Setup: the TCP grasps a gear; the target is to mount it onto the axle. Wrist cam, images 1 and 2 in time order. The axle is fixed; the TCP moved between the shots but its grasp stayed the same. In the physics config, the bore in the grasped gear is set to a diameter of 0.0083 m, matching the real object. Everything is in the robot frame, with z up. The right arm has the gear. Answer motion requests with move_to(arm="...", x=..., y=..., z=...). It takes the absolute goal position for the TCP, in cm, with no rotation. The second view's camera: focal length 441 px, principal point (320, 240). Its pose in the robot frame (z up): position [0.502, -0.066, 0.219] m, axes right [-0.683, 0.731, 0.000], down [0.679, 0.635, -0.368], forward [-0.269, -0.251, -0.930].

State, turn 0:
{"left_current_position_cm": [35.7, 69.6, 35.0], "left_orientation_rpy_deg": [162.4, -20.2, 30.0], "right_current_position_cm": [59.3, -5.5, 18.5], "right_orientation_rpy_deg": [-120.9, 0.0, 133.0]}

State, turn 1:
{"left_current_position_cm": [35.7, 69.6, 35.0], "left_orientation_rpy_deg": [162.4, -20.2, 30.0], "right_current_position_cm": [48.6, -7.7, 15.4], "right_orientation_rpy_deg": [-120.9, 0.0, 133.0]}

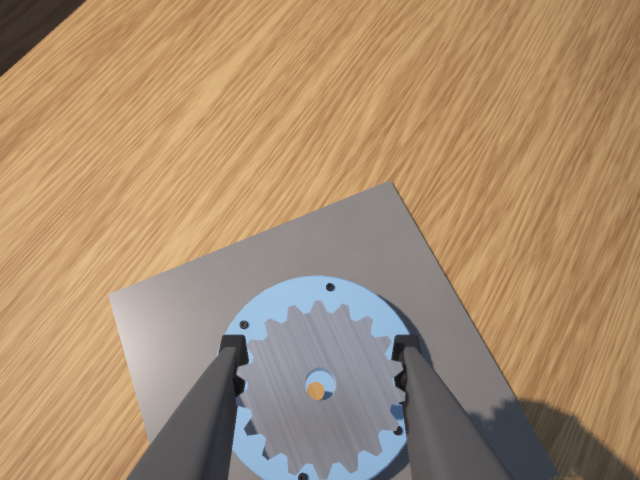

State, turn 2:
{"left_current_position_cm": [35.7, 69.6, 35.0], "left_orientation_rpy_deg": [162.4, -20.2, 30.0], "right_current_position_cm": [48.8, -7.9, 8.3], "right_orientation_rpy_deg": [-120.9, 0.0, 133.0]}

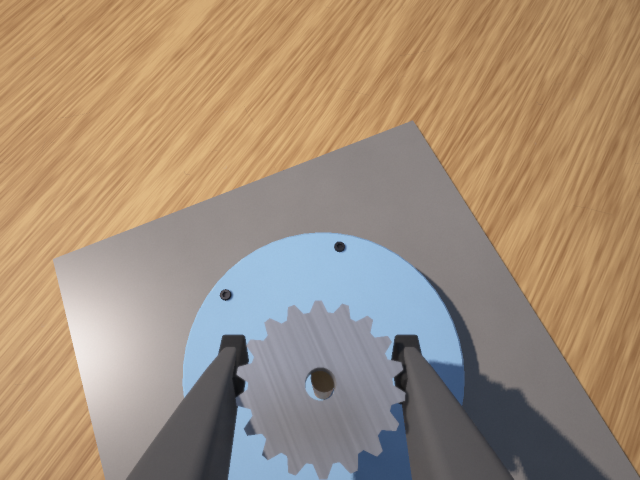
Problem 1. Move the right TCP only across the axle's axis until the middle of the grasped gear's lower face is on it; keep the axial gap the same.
move_to(arm="right", x=48.5, y=-8.0, z=8.3)

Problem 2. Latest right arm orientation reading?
[-120.9, 0.0, 133.0]

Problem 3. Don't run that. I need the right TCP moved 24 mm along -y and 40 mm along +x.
move_to(arm="right", x=52.8, y=-10.3, z=8.3)
